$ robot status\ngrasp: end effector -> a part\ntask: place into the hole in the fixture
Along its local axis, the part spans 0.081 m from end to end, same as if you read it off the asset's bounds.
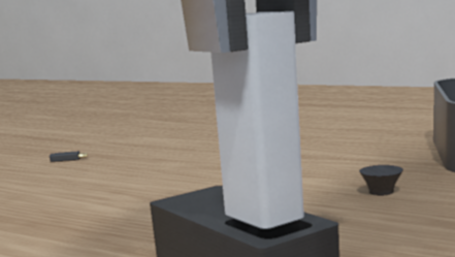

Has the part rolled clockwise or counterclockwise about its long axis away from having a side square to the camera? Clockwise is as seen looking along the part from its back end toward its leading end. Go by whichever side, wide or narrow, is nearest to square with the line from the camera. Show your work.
Across its leading end, its midline runs from x=242, y=220 to x=284, y=208
Square to the camera, that would run from x=238, y=216 to x=289, y=212
So it's rolled about 35° counterclockwise
Answer: Counterclockwise
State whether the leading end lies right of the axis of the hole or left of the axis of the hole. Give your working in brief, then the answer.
Leading end at x=263, y=214, hole at x=267, y=223
Gap along the axis ≈ 4.5 mm
Pushed straight in, it lands at x=264, y=224
Its miss has a component of 3.1 px left
Scale that way ≈ 2.34 px/mm
Offset = 3.1 / 2.34 = 1.3 mm
Answer: Left
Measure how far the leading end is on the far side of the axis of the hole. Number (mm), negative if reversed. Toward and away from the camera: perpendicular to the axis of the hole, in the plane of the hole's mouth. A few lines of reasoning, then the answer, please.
Leading end at x=263, y=214, hole at x=267, y=223
Gap along the axis ≈ 4.5 mm
Pushed straight in, it lands at x=264, y=224
Its miss has a component of 0.6 px toward the camera
Scale that way ≈ 0.74 px/mm
Offset = 0.6 / 0.74 = 0.8 mm
Answer: -0.8
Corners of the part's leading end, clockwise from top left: x=222, y=213, x=263, y=201, x=307, y=216, x=264, y=229
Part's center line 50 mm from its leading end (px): x=255, y=95
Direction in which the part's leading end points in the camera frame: [0.06, 0.93, 0.35]
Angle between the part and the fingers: 0°
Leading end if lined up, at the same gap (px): x=267, y=213
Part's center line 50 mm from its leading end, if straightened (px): x=255, y=95
